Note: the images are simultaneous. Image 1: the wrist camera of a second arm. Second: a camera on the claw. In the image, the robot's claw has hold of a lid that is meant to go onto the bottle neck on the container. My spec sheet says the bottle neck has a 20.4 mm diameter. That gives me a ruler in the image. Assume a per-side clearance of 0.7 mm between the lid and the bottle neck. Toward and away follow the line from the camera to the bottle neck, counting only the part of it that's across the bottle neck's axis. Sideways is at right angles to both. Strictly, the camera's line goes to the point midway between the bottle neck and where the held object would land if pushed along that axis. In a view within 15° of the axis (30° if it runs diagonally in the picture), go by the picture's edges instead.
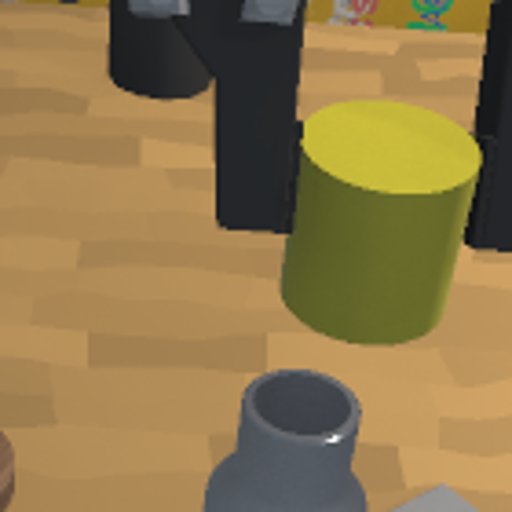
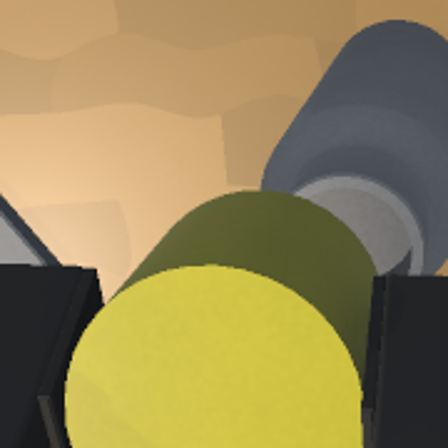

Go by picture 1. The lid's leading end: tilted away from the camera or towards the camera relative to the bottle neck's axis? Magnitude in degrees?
Away, 1 degree
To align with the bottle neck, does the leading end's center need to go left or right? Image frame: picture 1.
Left
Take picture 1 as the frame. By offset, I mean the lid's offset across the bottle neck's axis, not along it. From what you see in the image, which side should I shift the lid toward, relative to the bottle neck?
The left
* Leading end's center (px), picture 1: (362, 295)
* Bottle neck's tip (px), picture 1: (302, 403)
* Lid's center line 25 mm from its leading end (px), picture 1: (389, 152)
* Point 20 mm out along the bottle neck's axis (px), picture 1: (318, 304)
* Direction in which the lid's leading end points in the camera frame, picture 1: [-0.08, 0.69, 0.72]
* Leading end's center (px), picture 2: (263, 308)
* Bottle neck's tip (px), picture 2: (345, 252)
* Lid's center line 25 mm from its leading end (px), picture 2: (215, 407)
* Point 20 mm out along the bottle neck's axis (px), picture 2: (326, 310)
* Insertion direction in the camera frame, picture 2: [0.09, -0.14, 0.99]
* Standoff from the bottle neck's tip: 23 mm
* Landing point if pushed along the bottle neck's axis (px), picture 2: (294, 241)
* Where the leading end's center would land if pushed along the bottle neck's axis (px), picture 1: (340, 411)
